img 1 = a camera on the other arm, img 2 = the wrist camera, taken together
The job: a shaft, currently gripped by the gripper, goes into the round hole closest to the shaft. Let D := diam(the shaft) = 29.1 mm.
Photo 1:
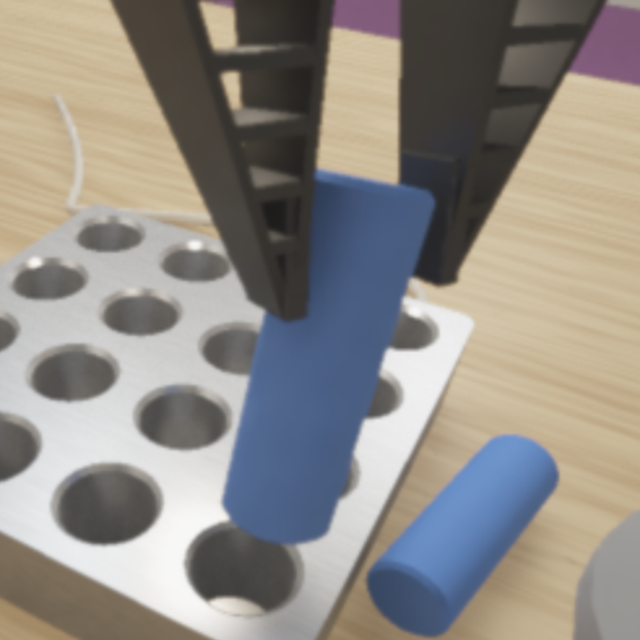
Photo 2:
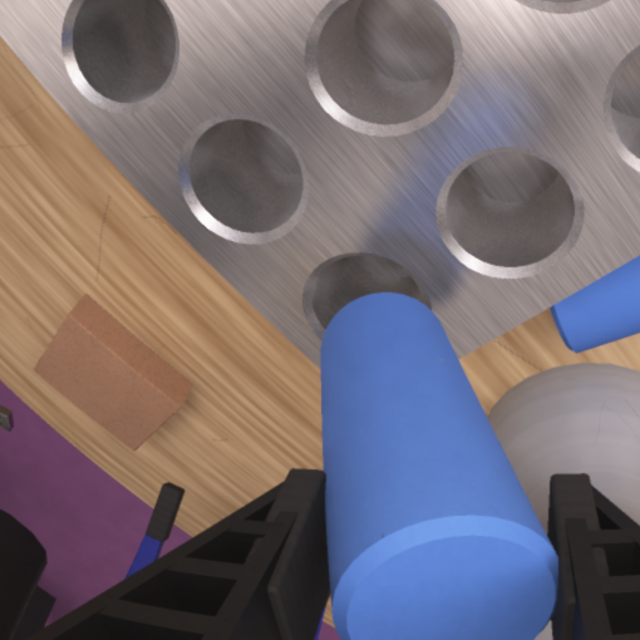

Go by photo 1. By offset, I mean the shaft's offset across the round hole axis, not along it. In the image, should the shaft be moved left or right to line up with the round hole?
Left
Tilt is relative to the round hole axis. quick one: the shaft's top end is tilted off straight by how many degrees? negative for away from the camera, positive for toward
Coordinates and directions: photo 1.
-21°
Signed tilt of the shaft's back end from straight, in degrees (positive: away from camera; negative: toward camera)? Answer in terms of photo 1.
+21°
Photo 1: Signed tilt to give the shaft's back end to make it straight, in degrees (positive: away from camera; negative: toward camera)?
-21°
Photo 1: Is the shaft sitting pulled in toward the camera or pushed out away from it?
Pushed out away from the camera, 4.5 mm.
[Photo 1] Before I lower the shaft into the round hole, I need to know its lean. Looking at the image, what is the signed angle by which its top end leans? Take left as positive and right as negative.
-5°
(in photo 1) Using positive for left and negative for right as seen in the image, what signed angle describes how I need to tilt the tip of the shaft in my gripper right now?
-5°
